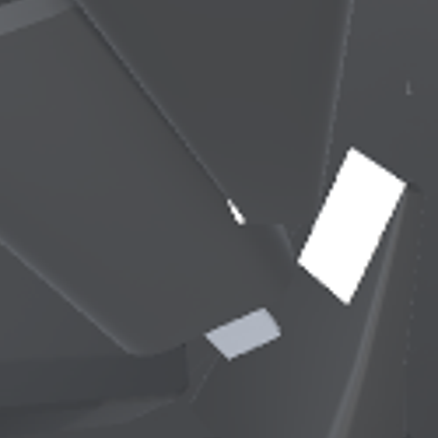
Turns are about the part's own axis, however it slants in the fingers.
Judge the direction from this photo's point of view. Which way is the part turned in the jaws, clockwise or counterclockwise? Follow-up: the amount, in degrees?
counterclockwise, 24.6°

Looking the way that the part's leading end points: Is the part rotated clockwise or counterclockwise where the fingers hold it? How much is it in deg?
counterclockwise, 24.6°

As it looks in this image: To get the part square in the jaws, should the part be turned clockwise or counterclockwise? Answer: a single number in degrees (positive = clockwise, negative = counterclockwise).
24.6
